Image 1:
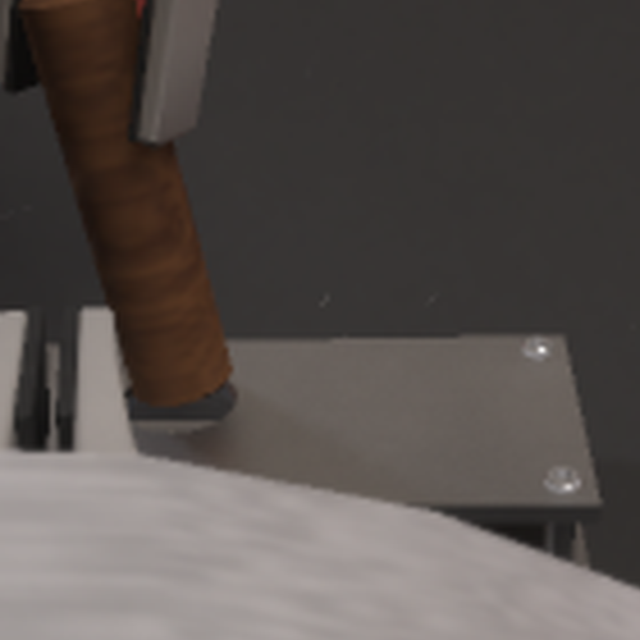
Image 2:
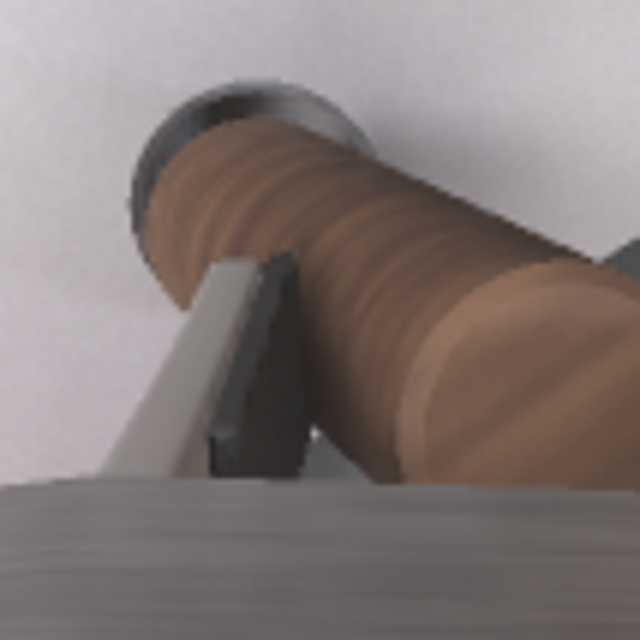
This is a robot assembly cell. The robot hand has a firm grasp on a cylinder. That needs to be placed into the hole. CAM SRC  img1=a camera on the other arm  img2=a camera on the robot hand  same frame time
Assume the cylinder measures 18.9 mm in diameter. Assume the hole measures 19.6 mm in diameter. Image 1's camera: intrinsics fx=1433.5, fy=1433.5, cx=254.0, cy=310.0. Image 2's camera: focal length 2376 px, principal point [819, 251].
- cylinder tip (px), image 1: [184, 384]
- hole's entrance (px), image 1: [178, 399]
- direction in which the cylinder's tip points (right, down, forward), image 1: [0.22, 0.89, 0.40]
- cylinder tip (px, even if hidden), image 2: [255, 226]
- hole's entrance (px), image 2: [260, 204]
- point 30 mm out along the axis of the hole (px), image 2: [278, 270]
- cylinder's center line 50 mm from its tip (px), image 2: [431, 340]
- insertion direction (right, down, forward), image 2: [-0.27, -0.18, 0.95]
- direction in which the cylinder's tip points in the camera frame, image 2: [-0.44, -0.16, 0.88]
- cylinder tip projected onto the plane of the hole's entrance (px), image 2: [254, 220]
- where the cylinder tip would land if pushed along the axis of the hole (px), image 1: [185, 396]
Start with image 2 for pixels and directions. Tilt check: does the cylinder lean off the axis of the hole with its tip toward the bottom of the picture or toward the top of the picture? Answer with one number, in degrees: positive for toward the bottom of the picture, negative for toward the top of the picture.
0
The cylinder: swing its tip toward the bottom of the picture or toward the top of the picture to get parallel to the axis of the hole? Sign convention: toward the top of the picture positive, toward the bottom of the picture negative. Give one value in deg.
0
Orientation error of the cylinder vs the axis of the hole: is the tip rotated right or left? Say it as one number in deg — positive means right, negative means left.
-11
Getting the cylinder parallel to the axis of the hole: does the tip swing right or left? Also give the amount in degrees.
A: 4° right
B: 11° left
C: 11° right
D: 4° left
C
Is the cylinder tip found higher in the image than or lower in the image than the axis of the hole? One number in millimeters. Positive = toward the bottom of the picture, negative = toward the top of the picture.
1.4
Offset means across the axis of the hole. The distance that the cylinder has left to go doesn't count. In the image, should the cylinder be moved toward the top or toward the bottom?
Top
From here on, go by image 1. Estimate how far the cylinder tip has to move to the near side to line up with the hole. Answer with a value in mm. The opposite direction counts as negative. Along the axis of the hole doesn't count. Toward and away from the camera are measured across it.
0.7
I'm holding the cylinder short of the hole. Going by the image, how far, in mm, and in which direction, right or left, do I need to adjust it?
1.3 mm, left
